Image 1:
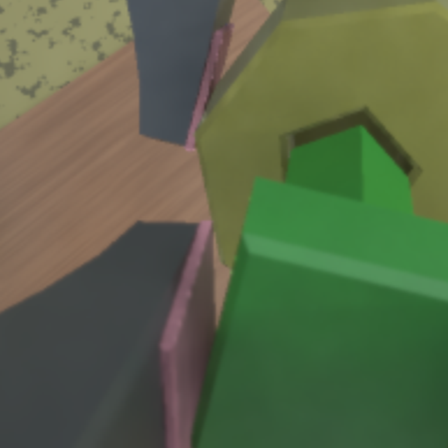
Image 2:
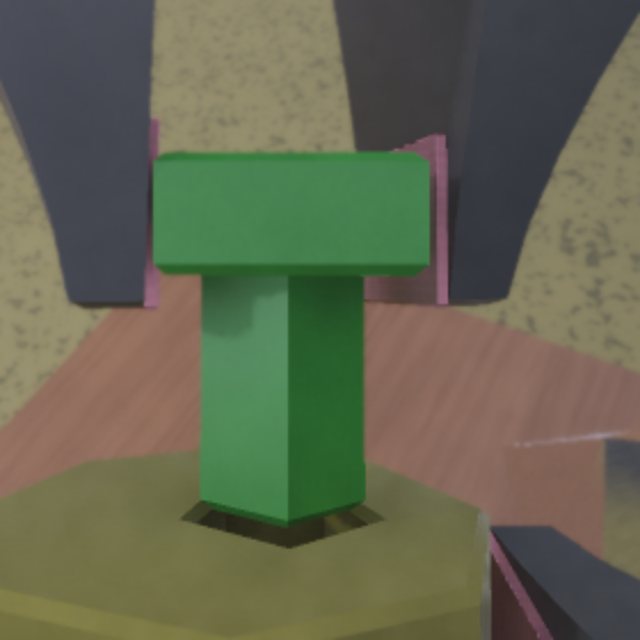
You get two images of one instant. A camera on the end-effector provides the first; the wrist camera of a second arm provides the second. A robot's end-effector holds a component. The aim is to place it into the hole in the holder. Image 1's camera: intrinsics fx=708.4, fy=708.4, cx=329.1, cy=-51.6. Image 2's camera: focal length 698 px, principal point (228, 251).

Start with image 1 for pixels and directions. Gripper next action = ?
It's lined up and straight, so push it straight in.
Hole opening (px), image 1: (345, 174)
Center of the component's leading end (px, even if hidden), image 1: (345, 176)
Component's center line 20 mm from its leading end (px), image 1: (343, 276)
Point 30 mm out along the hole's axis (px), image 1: (343, 343)
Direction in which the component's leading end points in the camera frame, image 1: [0.03, -0.23, 0.97]
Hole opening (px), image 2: (280, 508)
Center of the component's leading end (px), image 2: (280, 502)
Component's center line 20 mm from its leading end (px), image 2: (280, 306)
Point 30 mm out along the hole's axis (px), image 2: (279, 216)
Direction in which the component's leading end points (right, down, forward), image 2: [0.00, 1.00, -0.04]
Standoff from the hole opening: 0.6 mm
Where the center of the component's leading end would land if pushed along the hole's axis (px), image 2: (280, 508)
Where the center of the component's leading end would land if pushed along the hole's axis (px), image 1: (345, 174)
